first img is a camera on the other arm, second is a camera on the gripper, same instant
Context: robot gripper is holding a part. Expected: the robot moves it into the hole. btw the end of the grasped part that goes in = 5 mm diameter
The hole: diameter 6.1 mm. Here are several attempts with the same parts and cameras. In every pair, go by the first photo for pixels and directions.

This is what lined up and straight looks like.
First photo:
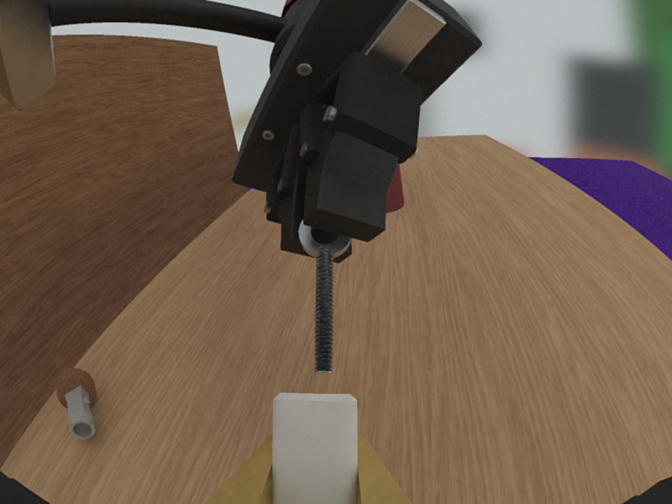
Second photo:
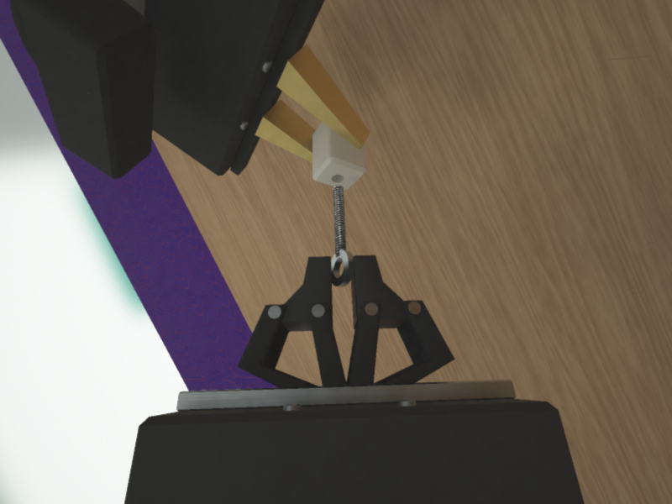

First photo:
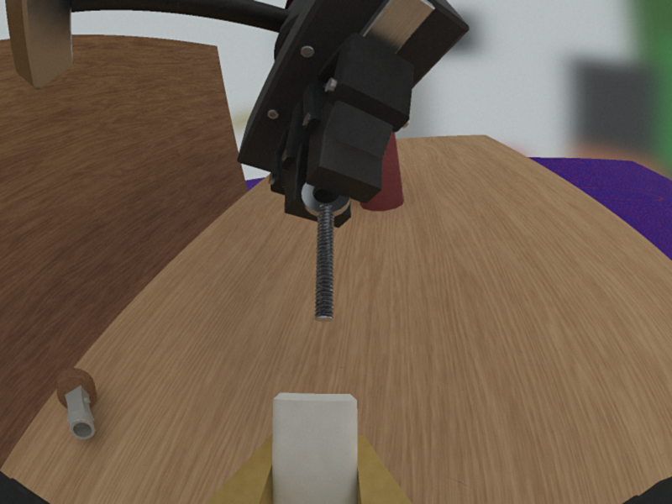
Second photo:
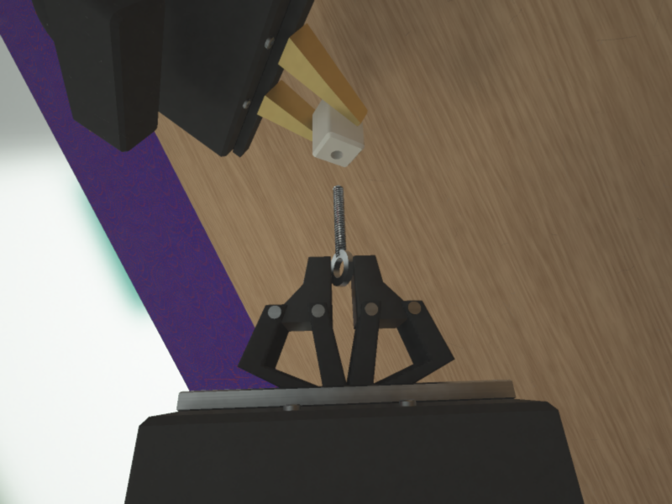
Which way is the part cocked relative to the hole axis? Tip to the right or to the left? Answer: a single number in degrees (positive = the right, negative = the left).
0

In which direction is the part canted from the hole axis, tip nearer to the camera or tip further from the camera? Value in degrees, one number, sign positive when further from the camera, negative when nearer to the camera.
0

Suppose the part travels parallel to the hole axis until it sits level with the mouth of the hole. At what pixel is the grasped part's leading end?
[323, 393]
